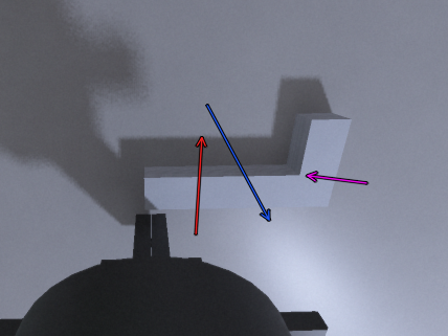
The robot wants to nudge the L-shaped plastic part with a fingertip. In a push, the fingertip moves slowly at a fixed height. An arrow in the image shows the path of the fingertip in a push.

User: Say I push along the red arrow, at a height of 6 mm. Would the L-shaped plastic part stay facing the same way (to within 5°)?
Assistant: No
